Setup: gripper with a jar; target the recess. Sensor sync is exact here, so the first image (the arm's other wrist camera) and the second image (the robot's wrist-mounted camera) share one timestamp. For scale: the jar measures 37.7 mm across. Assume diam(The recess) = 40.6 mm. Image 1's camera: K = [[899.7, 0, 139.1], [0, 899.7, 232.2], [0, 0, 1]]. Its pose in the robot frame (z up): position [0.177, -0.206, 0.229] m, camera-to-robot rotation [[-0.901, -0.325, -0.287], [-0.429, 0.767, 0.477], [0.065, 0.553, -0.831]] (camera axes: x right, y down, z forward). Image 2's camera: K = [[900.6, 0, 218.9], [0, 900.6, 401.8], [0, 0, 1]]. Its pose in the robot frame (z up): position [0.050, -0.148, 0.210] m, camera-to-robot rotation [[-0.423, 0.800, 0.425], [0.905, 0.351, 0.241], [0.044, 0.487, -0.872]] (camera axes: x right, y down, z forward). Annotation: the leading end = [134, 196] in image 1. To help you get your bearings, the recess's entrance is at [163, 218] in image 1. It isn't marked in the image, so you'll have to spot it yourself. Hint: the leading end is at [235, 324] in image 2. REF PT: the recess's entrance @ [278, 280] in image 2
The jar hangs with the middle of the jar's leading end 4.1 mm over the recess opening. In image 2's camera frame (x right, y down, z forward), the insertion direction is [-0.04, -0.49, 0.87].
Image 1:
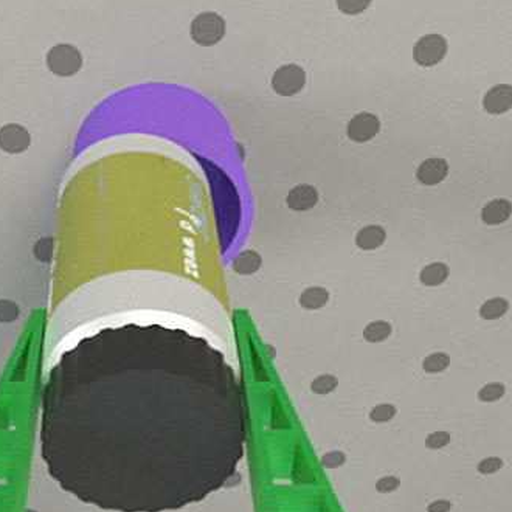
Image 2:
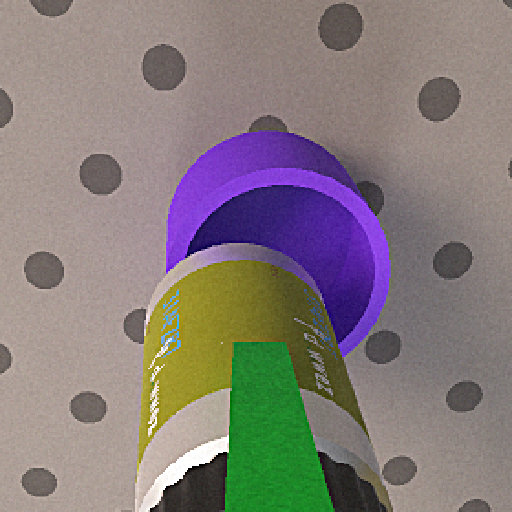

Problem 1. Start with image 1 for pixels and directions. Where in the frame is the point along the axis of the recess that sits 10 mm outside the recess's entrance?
[167, 239]
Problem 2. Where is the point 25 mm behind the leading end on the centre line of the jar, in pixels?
[136, 254]
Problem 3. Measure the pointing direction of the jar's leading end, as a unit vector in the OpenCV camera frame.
[-0.02, -0.56, 0.83]
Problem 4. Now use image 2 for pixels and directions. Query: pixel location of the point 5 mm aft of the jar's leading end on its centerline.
[237, 335]
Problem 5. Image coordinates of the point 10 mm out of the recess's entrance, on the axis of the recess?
[283, 298]
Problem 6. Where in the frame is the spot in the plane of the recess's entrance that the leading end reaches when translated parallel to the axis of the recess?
[234, 316]
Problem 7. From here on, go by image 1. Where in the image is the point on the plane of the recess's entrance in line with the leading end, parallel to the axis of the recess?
[133, 188]
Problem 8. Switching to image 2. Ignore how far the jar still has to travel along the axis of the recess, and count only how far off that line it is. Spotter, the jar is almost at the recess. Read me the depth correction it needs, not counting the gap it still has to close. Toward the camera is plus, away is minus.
+5.9 mm
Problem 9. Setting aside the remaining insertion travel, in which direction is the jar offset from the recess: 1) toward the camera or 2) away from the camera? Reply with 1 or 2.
2
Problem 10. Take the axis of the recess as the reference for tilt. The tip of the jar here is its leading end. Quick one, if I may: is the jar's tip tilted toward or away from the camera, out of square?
Toward
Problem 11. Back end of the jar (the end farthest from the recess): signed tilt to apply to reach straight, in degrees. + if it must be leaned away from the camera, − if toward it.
-2°
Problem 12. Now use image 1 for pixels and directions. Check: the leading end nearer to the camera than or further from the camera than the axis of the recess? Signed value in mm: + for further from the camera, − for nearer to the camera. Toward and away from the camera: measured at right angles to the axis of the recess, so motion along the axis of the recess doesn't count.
-10.2
